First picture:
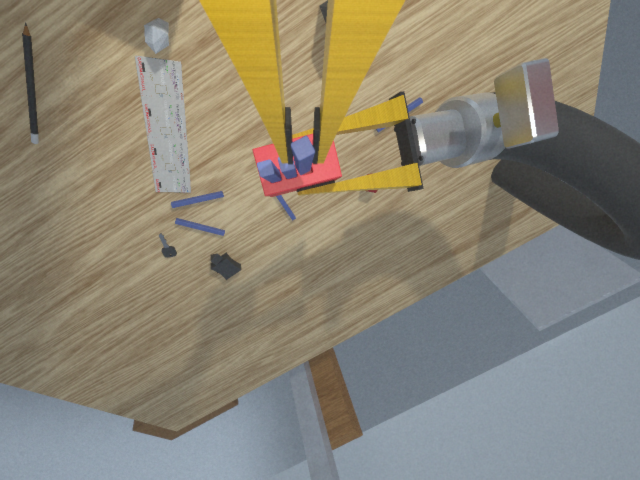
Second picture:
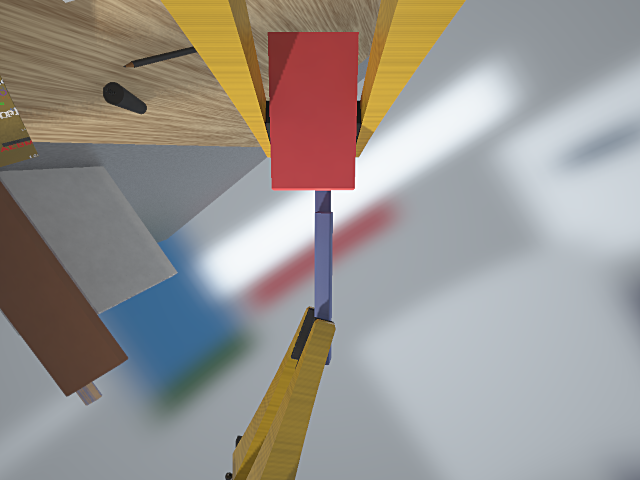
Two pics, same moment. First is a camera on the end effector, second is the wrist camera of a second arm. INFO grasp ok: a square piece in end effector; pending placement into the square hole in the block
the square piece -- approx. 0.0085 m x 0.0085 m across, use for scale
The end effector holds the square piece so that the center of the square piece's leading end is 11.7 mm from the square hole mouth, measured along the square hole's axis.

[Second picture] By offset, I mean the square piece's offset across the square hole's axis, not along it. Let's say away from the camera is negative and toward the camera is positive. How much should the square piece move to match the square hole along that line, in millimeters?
+2.6 mm

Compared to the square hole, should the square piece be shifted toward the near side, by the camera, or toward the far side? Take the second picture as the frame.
Toward the near side, 2.6 mm.

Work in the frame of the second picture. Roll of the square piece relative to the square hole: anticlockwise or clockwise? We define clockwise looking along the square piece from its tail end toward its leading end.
anticlockwise

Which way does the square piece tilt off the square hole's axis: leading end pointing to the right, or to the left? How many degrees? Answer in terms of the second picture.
0 degrees

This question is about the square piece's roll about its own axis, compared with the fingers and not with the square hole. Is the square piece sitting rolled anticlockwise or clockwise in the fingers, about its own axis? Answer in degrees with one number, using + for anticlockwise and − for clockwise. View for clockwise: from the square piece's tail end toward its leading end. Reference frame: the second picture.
27
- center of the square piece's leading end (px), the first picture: [302, 167]
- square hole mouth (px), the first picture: [306, 168]
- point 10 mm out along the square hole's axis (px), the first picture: [306, 166]
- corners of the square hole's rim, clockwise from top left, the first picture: [299, 163], [310, 160], [313, 172], [301, 175]
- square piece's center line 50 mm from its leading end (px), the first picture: [302, 158]
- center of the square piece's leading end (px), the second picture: [323, 212]
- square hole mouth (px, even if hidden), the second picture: [323, 189]
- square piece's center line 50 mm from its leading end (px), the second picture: [323, 302]
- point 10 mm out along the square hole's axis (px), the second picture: [323, 209]
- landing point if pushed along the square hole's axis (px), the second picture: [324, 189]
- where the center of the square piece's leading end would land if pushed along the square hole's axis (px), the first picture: [302, 169]

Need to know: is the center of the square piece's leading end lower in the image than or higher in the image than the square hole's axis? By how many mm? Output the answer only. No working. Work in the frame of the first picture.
lower, 0.9 mm

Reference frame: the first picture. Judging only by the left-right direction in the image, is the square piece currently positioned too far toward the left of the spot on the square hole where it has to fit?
Yes
